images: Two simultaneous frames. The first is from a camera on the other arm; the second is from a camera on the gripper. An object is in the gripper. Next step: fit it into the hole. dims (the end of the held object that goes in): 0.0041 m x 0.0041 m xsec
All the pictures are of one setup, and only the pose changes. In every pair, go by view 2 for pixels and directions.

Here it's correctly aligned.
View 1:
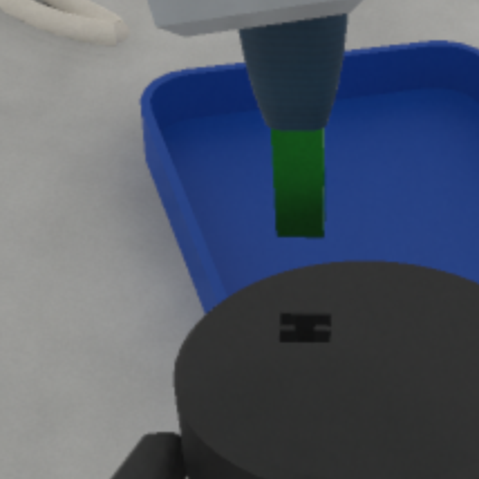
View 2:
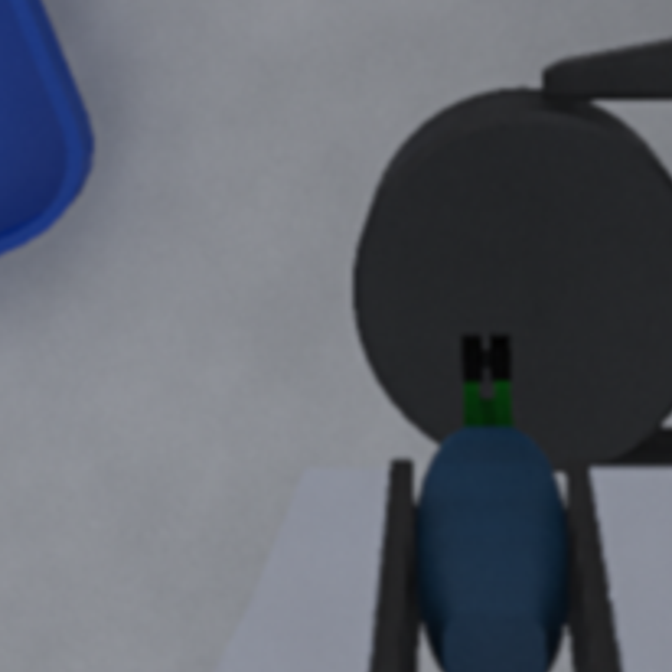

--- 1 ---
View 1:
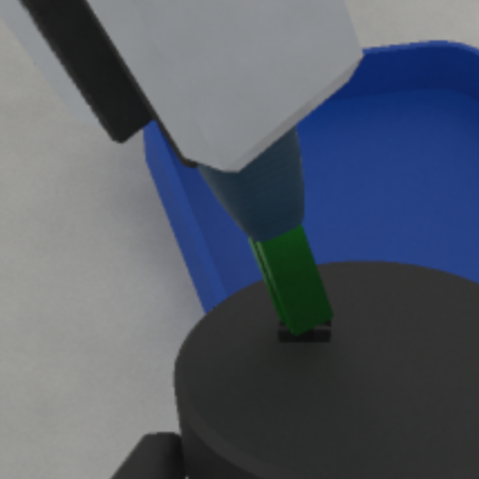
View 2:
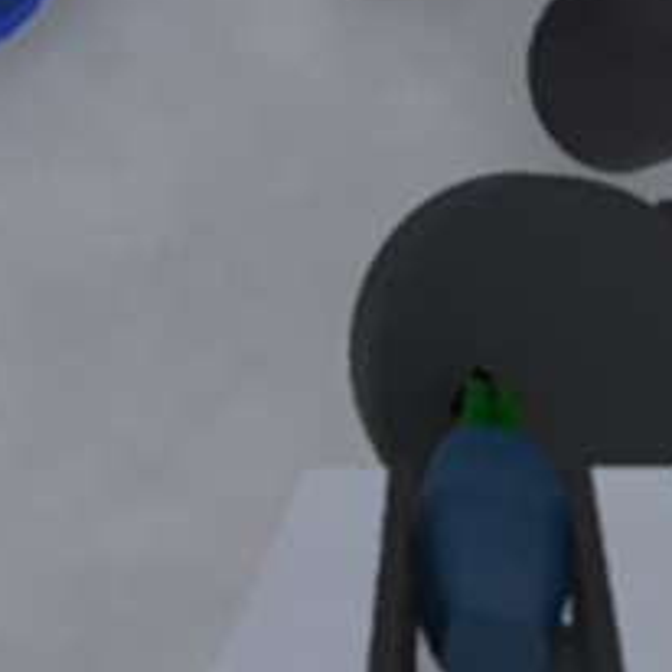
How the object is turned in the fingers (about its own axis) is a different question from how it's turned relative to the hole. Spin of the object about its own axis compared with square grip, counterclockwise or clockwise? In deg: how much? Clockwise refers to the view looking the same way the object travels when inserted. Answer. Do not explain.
12° clockwise
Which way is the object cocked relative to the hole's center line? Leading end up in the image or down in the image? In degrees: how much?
11° up
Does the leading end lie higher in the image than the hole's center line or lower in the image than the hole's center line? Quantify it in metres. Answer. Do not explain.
0.0001 m higher
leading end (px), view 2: [487, 404]
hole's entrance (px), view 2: [483, 404]
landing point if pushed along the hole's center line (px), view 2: [485, 402]
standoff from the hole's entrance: 0.0009 m

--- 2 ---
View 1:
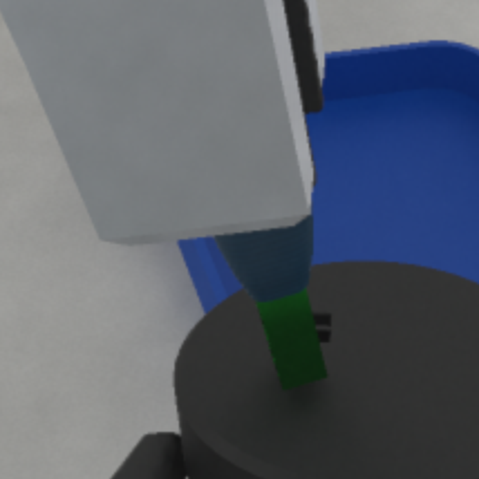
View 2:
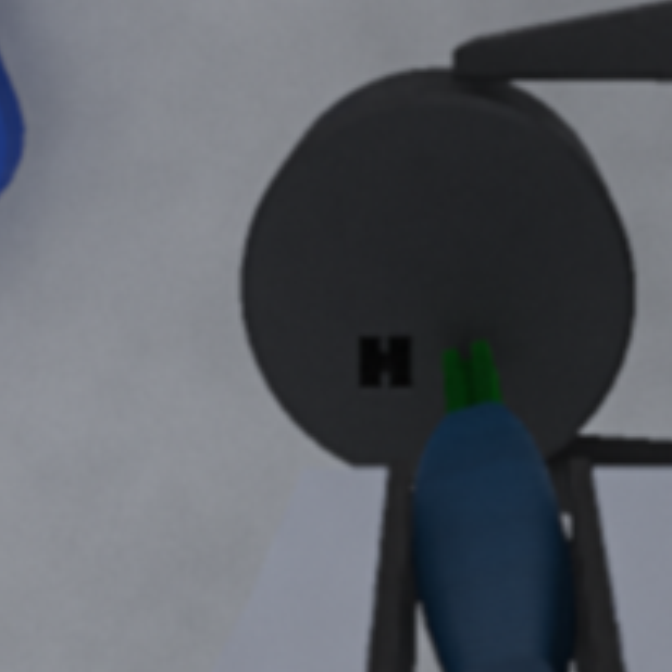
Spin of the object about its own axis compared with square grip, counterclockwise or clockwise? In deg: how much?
15° counterclockwise
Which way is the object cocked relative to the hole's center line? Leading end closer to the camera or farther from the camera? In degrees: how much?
9° closer
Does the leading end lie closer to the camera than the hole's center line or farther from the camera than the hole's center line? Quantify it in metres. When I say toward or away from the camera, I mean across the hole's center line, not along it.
0.0010 m closer
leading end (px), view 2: [470, 364]
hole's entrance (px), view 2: [384, 363]
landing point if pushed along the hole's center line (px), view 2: [470, 362]
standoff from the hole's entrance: 0.0005 m

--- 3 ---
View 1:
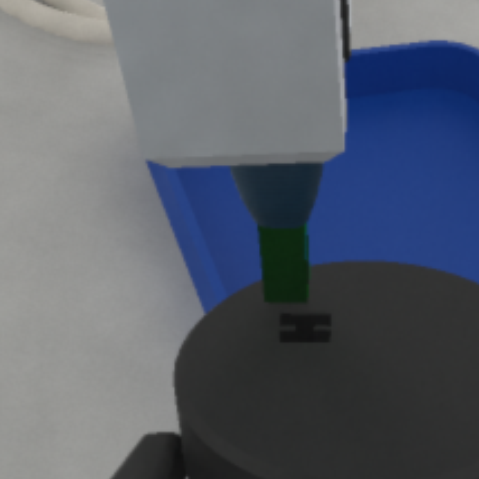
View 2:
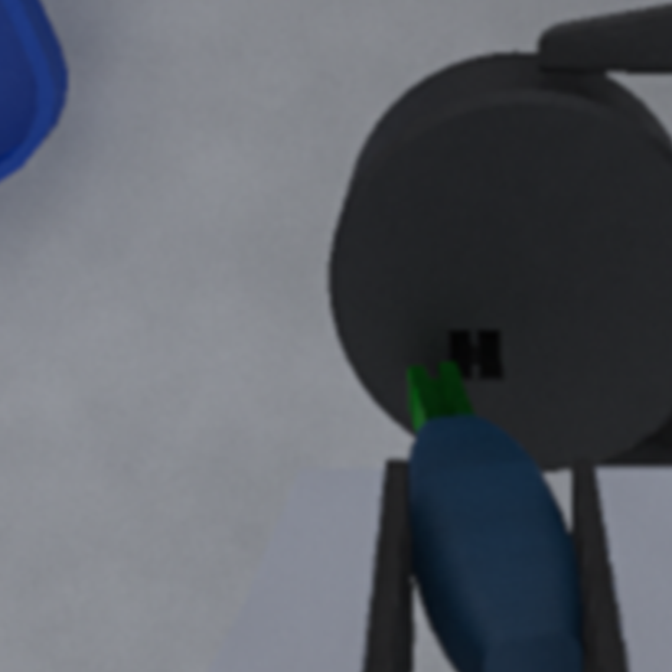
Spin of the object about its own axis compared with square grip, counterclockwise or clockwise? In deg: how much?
0°
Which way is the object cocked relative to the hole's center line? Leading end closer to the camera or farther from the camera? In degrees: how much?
1° farther
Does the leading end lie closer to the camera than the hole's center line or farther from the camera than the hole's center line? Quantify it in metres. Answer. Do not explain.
0.0020 m farther
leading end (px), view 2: [431, 385]
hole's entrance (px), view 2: [475, 355]
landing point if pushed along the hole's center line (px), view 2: [432, 375]
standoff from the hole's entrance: 0.0017 m
